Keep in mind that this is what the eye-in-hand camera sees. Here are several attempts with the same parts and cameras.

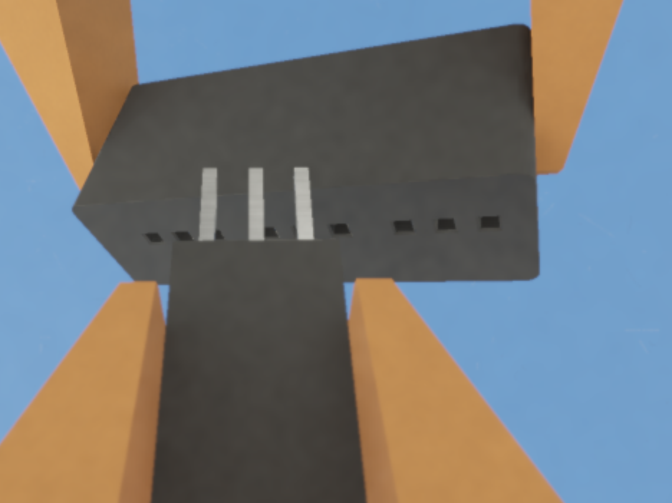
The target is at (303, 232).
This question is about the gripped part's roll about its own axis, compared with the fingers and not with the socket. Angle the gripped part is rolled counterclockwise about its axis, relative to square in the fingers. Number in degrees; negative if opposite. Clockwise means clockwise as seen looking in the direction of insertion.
0

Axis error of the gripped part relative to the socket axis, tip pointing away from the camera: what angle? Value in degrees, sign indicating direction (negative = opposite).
+3
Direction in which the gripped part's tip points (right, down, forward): [-0.02, -0.81, 0.58]
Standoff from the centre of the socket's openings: 3.3 mm

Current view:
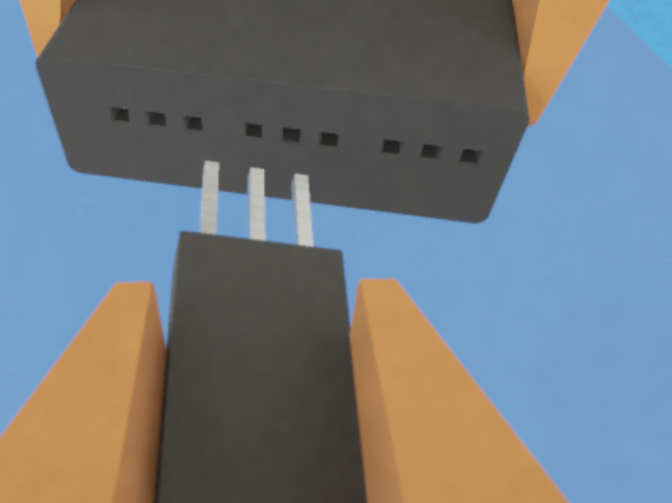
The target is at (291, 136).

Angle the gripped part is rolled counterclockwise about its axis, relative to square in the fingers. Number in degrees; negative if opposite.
-13

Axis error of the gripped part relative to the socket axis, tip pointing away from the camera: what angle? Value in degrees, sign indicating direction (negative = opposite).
-1
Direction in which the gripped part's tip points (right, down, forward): [-0.02, -0.81, 0.58]
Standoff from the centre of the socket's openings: 13.7 mm

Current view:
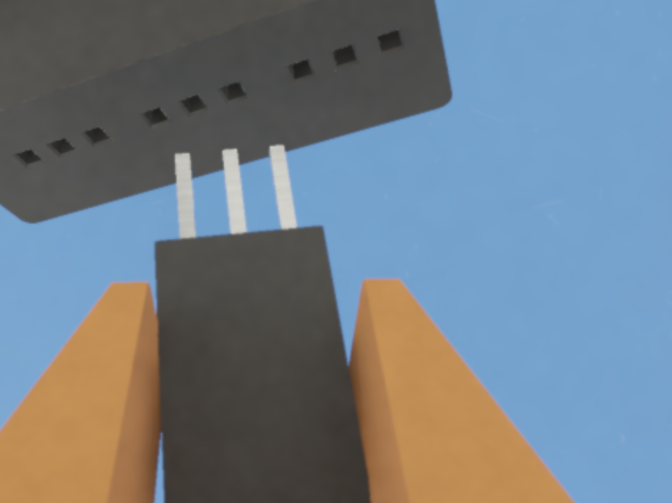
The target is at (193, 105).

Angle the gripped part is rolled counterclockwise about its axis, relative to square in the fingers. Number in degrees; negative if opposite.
0

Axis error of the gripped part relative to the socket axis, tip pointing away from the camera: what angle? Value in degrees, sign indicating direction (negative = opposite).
-4
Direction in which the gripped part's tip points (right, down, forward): [-0.12, -0.88, 0.46]
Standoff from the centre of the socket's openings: 8.9 mm

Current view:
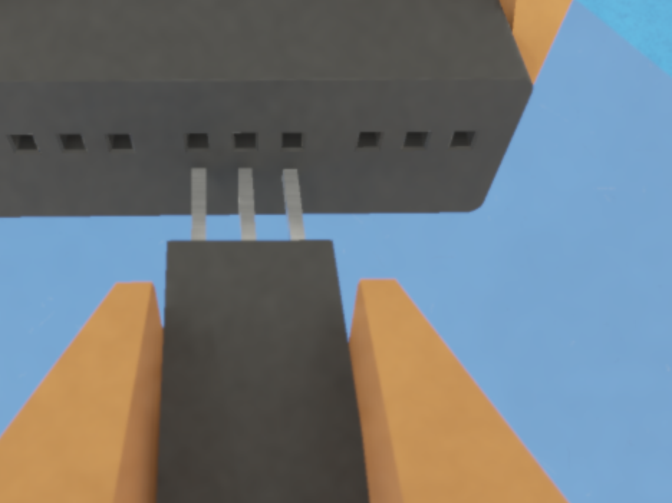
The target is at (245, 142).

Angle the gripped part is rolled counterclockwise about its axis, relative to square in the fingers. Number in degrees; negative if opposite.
-4

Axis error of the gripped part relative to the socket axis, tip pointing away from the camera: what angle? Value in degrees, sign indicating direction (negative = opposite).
0
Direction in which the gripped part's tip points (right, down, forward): [-0.07, -0.81, 0.58]
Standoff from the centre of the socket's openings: 0.4 mm

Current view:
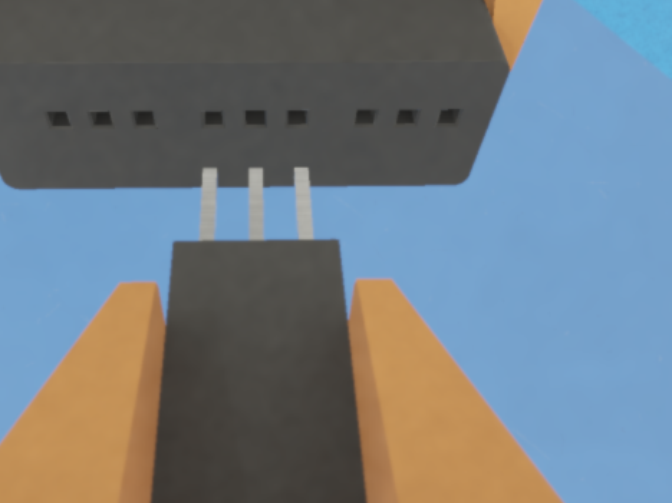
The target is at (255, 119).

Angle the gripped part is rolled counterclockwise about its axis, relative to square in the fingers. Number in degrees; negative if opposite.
0

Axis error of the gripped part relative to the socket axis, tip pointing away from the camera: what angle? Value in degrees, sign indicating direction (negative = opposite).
0
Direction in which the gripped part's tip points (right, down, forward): [-0.02, -0.81, 0.58]
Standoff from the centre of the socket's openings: 8.7 mm

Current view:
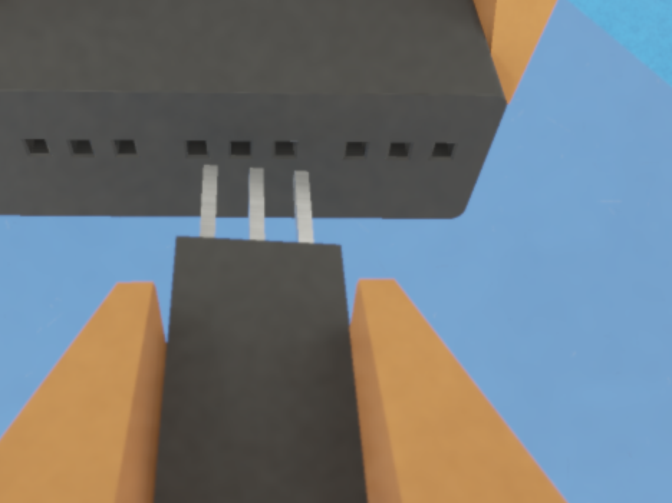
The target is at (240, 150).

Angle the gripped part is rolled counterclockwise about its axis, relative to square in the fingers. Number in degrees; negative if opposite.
-6

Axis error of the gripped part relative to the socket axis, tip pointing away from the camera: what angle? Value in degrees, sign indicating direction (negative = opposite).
-1
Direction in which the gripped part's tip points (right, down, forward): [-0.02, -0.81, 0.58]
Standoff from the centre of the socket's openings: 3.6 mm
